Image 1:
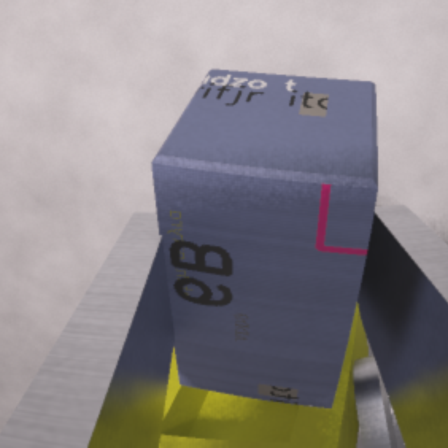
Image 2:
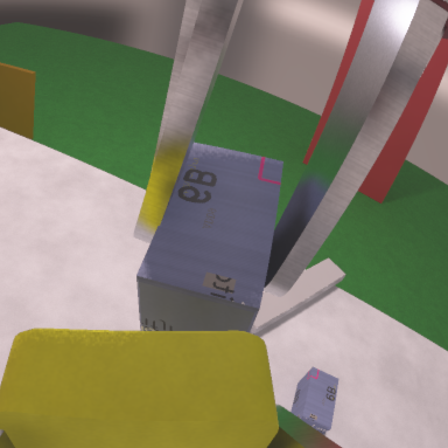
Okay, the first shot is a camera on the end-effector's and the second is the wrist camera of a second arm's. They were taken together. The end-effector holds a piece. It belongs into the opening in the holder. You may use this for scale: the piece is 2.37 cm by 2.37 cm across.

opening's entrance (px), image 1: (238, 391)
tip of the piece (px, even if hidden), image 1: (268, 343)
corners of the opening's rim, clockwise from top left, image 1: (199, 348), (313, 345), (289, 442), (156, 433)
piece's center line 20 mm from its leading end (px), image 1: (272, 265)
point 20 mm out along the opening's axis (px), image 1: (207, 314)
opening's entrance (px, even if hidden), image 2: (146, 379)
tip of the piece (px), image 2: (191, 326)
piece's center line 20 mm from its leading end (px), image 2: (214, 253)
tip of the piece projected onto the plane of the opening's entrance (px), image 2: (193, 379)
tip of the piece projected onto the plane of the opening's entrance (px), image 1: (284, 390)
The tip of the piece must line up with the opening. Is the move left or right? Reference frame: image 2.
left
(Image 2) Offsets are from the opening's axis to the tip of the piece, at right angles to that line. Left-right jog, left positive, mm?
8.9 mm
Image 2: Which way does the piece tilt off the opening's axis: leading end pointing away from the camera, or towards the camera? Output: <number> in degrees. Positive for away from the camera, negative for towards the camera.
8.5
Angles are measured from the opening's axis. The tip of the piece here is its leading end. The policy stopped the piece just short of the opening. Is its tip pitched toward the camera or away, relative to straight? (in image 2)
Its tip is pitched away from the camera.
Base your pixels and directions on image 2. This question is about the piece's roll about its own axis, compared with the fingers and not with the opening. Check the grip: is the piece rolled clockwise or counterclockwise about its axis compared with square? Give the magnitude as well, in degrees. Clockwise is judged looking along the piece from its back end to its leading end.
13.1 deg clockwise
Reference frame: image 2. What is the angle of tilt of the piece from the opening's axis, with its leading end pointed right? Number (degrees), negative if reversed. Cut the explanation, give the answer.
-18.1
